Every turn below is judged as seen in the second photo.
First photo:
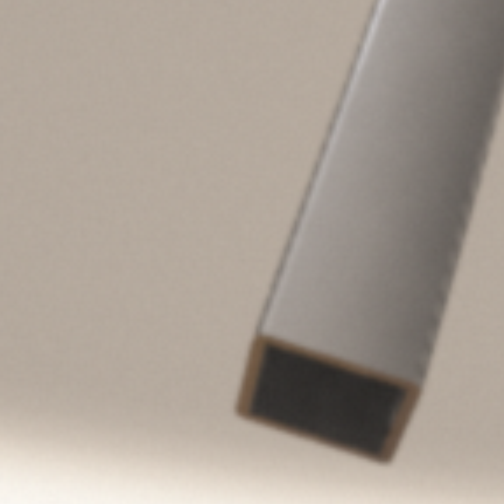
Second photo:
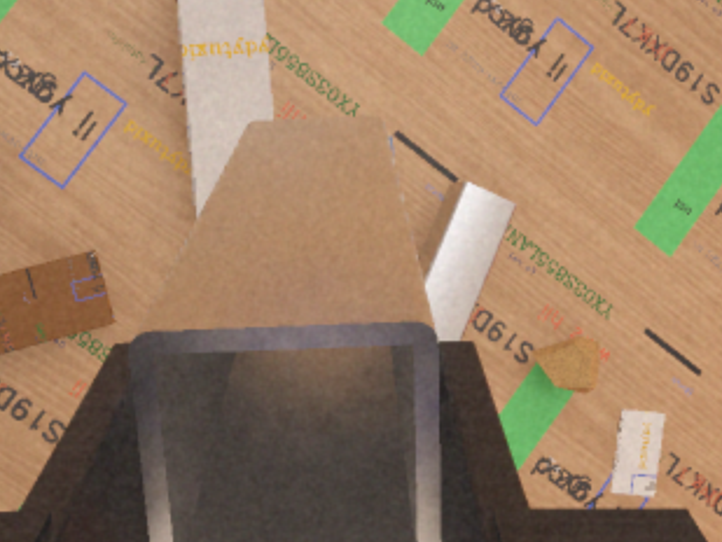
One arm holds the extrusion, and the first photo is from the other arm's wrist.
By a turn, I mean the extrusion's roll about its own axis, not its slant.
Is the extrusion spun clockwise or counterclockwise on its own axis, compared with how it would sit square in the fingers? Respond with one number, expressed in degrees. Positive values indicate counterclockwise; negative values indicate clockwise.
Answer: 2
